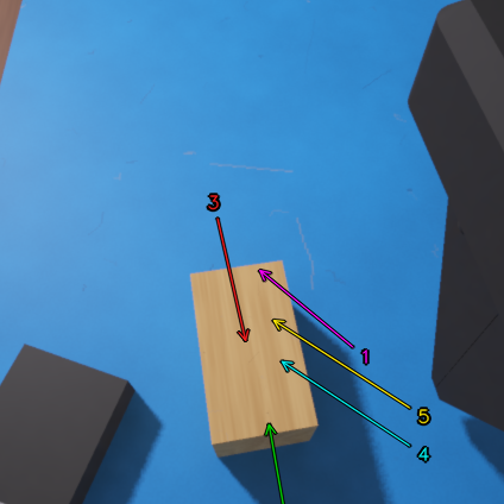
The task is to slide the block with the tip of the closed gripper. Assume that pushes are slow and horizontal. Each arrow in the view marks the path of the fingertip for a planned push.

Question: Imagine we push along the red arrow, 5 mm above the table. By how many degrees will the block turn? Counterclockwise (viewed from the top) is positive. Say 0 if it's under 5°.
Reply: 0
